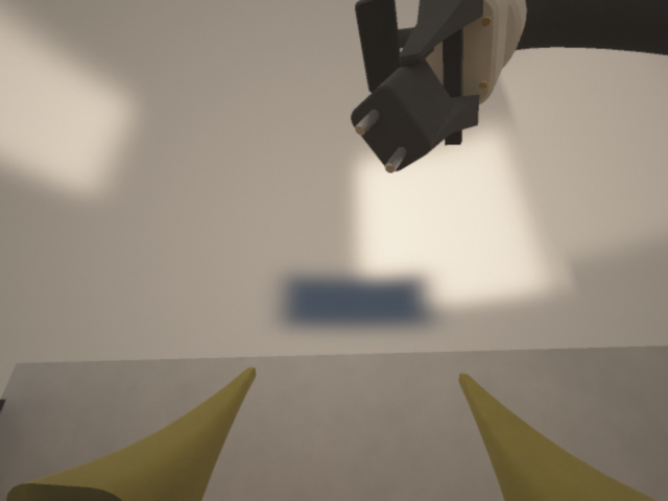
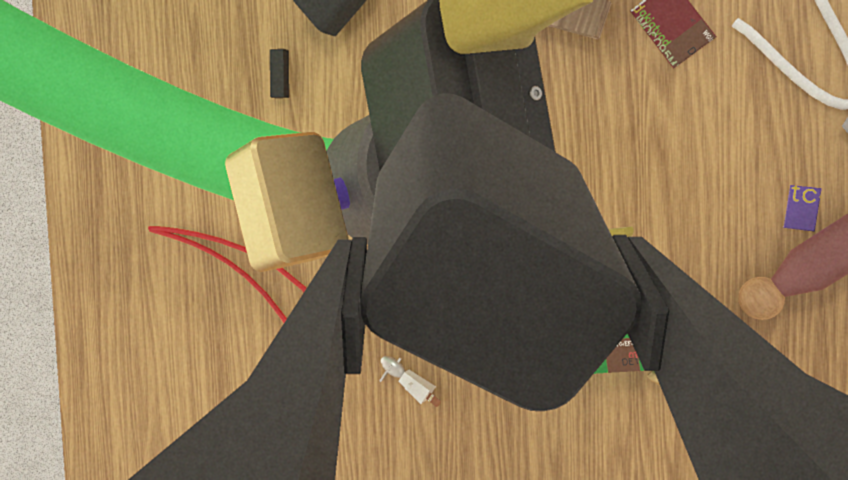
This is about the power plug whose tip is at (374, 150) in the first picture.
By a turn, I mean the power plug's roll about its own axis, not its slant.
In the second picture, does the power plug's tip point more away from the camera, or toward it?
away
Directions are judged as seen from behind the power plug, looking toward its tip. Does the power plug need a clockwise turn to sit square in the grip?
no
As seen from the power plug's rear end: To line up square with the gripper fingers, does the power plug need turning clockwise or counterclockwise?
counterclockwise
